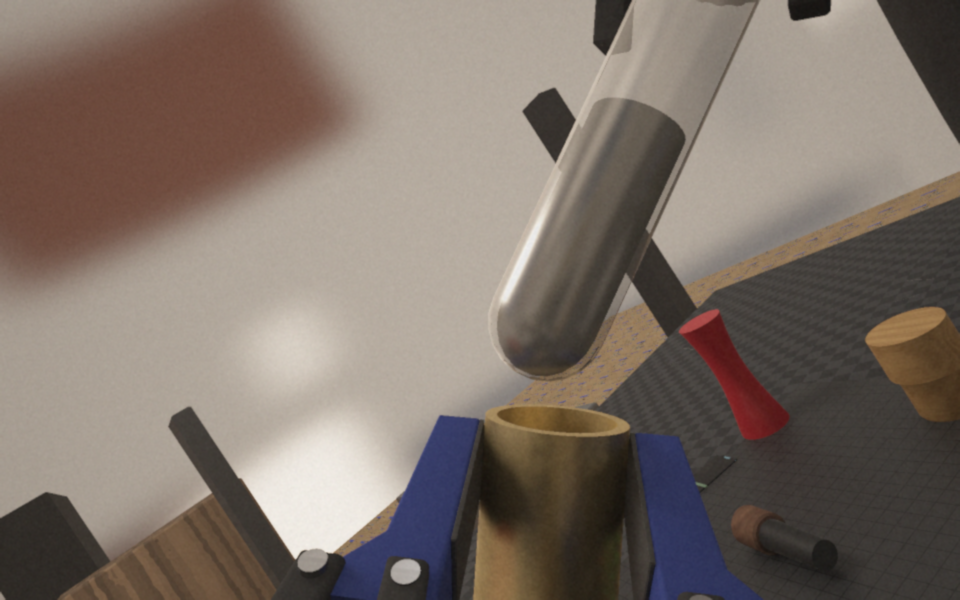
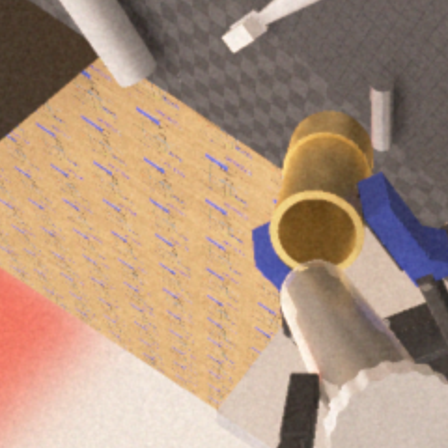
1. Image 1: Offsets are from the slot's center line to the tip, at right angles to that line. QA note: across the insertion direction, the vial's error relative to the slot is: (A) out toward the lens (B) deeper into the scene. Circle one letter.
A

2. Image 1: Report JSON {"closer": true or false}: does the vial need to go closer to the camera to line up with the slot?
{"closer": false}

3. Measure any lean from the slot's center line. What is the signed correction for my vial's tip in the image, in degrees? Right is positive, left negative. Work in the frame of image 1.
21°

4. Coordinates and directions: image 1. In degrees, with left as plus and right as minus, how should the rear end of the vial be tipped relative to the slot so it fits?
+21°

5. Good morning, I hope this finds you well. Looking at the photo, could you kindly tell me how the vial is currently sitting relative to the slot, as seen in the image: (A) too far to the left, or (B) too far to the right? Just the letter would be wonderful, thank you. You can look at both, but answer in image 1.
A

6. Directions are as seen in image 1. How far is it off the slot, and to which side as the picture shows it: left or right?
8.0 mm to the left

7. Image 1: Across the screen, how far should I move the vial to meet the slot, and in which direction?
8.0 mm to the right

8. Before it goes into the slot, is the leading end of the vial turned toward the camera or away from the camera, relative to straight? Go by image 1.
toward

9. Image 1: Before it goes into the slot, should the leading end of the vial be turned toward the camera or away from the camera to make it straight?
away

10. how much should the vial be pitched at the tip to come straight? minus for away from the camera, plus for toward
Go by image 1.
-6°
